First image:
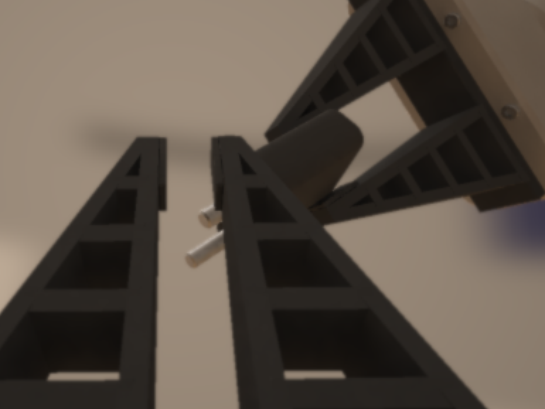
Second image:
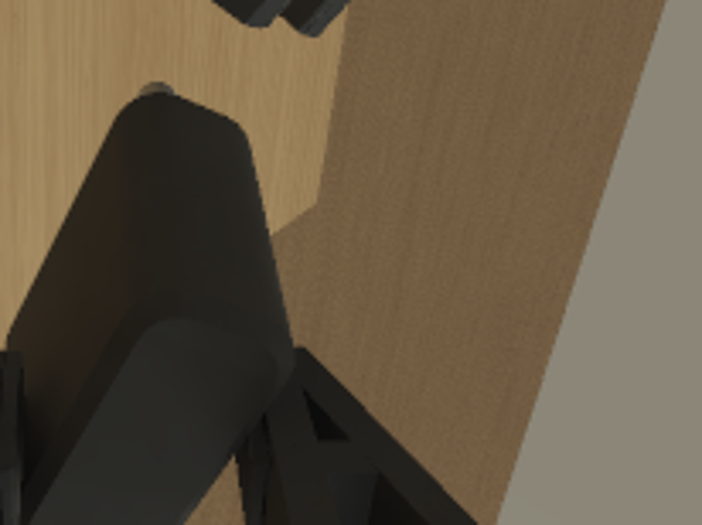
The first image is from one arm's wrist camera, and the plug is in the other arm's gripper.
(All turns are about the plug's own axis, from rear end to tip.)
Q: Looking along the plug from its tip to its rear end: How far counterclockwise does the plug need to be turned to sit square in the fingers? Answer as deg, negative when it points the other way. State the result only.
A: -25
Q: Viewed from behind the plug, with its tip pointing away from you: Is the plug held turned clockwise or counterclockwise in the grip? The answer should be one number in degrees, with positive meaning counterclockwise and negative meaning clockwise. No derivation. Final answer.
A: -25
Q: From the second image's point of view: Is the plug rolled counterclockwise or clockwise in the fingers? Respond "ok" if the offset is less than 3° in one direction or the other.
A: clockwise
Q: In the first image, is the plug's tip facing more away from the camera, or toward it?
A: toward
